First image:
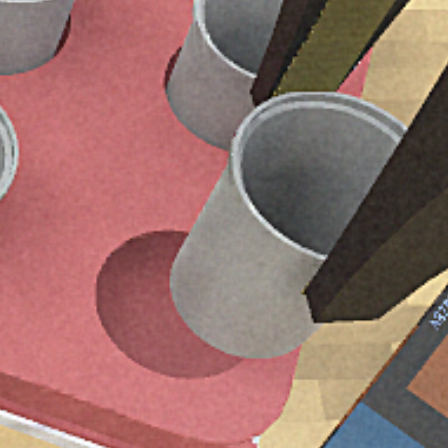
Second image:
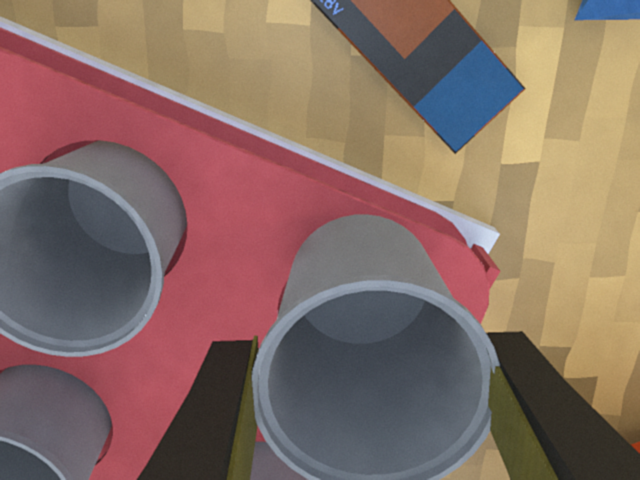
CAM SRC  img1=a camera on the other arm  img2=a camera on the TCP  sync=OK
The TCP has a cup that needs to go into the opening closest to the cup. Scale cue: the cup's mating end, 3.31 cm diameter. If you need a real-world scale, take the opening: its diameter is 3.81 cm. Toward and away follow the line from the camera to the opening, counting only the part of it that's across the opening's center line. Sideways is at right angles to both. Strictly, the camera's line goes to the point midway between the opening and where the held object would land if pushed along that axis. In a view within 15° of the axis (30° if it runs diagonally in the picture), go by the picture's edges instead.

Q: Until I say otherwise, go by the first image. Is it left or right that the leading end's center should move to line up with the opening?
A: left
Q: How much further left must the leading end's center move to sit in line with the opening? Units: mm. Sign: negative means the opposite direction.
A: 10.3
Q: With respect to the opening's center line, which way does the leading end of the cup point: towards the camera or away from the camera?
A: towards
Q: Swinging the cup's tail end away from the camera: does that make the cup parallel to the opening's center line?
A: no
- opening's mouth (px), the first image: (178, 302)
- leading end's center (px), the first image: (244, 291)
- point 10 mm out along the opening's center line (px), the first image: (192, 281)
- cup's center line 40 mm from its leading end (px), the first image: (324, 189)
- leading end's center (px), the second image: (361, 282)
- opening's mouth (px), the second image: (352, 315)
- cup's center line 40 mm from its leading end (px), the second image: (373, 377)
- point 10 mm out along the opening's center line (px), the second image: (355, 335)
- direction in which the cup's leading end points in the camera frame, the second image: [0.02, -0.33, 0.94]
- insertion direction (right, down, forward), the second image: [-0.01, -0.37, 0.93]
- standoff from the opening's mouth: 6.8 mm
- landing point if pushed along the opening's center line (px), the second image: (358, 270)
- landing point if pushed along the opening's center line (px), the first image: (233, 305)
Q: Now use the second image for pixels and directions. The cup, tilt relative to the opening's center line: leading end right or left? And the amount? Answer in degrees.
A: right, 1°
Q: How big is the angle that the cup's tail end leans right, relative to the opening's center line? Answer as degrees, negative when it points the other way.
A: -1
